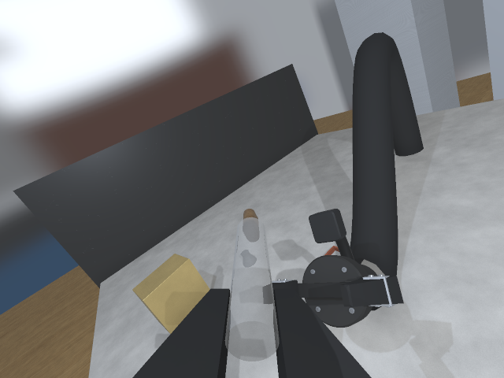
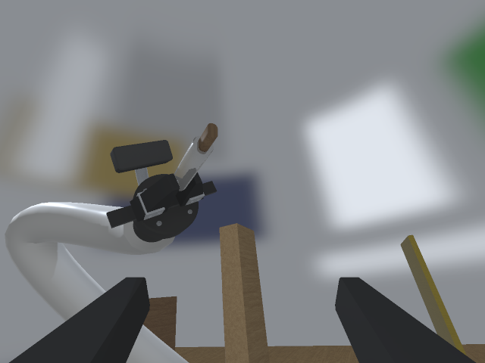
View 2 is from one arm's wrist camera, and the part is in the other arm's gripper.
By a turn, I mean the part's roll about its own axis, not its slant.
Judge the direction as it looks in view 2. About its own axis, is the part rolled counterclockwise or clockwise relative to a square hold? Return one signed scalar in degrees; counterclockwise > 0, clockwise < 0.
-26
